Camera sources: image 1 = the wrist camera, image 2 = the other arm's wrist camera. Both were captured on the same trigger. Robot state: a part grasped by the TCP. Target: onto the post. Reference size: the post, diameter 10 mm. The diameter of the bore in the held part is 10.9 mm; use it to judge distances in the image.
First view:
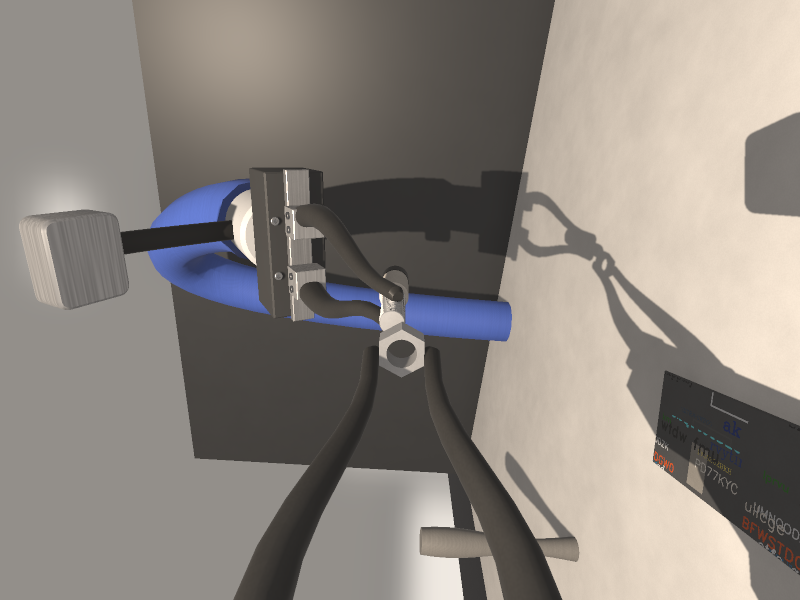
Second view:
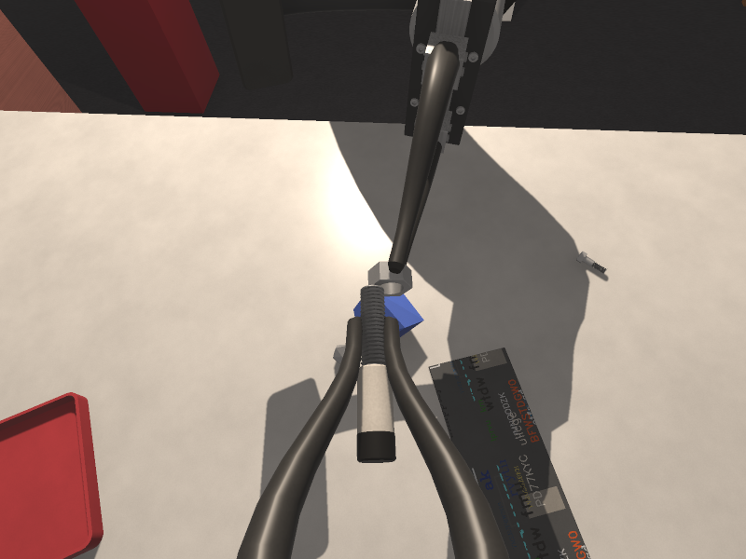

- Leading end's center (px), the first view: [401, 344]
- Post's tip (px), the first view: [392, 322]
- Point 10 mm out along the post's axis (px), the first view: [391, 332]
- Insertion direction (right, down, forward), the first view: [0.01, -0.30, 0.95]
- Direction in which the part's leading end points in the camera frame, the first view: [0.01, -0.30, 0.95]
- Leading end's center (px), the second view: [390, 288]
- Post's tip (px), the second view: [372, 289]
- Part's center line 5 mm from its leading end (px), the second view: [390, 277]
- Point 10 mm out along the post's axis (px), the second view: [371, 268]
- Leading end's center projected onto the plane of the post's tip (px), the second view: [390, 293]
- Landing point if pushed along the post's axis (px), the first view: [401, 342]
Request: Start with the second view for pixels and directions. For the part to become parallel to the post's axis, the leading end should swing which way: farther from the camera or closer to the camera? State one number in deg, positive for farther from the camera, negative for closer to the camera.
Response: 0
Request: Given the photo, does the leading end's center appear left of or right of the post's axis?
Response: Right
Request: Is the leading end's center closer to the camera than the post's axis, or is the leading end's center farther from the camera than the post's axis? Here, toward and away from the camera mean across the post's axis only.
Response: Farther
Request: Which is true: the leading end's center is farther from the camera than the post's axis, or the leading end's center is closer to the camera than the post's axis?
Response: Farther
